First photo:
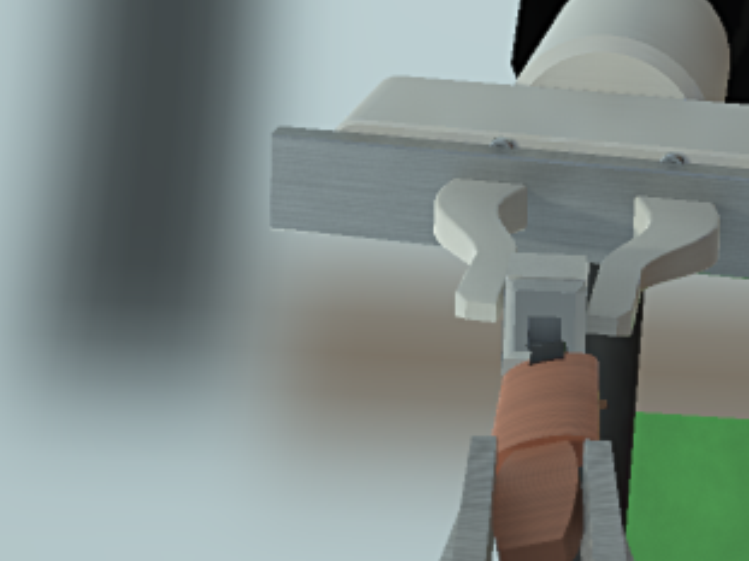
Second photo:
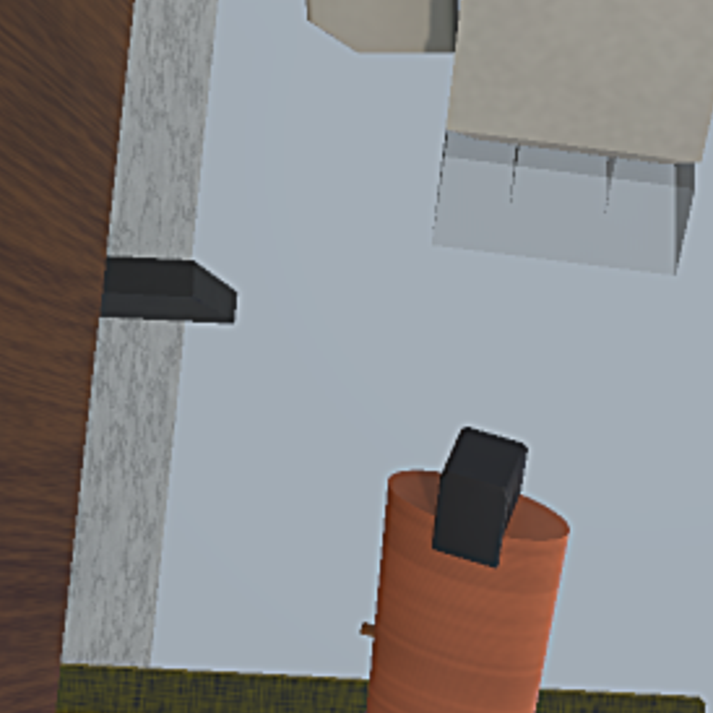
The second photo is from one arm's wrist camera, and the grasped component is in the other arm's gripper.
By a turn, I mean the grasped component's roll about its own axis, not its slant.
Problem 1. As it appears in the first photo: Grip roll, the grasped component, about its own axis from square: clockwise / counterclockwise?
counterclockwise
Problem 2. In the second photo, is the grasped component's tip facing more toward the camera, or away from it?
toward
